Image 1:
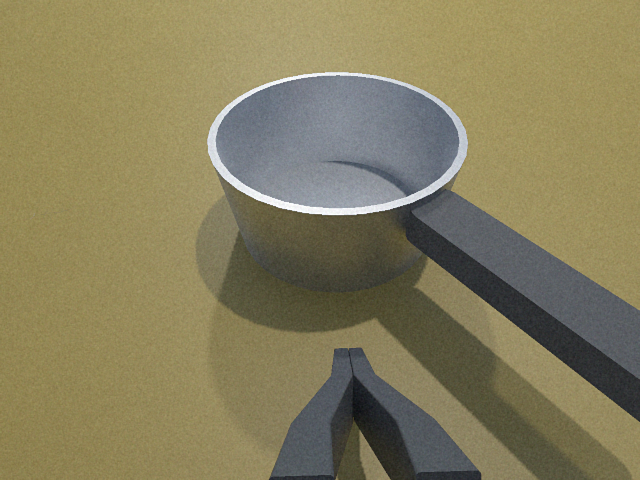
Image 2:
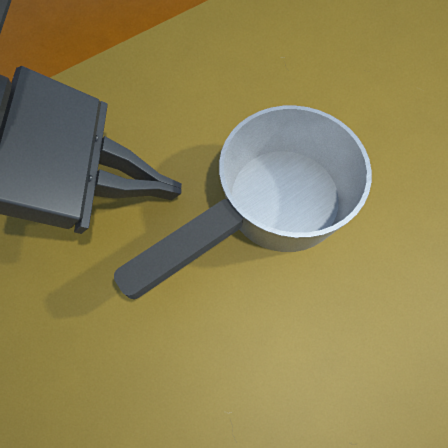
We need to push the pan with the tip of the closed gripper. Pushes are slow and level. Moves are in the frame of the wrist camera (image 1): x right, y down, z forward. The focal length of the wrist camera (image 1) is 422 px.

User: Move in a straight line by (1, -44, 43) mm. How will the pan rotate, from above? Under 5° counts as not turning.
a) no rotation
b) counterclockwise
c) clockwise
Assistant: a

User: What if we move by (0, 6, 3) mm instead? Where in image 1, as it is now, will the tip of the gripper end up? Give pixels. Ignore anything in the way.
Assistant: (348, 384)

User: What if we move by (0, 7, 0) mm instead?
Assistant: (348, 388)

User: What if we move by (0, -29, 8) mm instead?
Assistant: (345, 288)

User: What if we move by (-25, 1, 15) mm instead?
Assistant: (283, 361)
